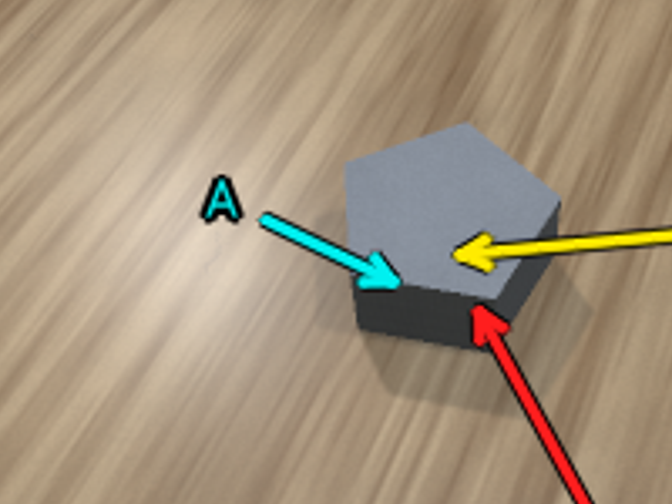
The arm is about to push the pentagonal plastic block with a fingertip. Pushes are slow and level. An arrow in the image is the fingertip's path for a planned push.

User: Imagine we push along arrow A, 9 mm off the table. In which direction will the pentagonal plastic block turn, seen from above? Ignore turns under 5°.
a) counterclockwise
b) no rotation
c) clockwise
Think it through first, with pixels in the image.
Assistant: The push goes from [265, 219] to [393, 281].
In the image, it goes mostly right.
The center of mass is at [444, 237].
The push's line passes below the center of mass.
Pushing right, below the center of mass, turns it counterclockwise.
Answer: a
